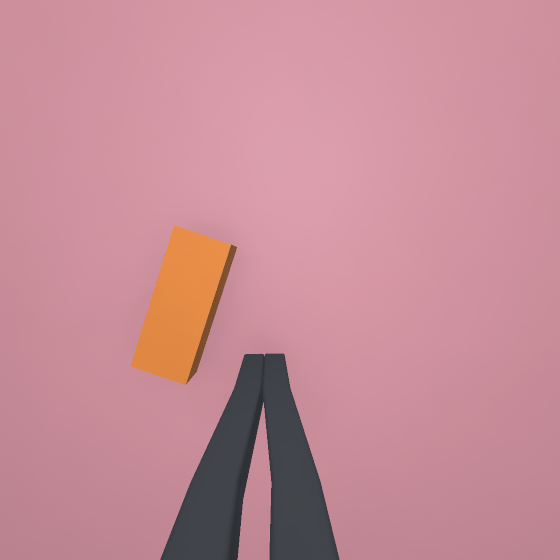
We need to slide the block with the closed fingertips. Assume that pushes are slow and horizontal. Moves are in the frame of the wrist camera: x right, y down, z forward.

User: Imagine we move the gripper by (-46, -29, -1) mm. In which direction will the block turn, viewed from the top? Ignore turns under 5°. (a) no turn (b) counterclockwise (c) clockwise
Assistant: c
